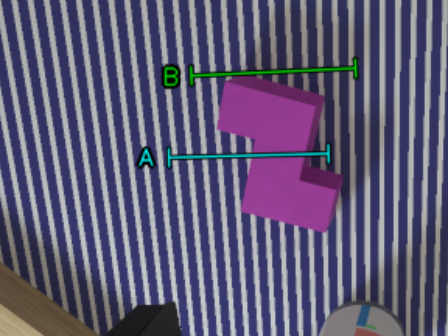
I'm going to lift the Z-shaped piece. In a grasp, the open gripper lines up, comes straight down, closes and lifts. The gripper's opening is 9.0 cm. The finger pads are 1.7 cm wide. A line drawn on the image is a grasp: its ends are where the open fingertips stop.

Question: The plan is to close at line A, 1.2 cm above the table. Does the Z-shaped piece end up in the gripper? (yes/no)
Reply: yes
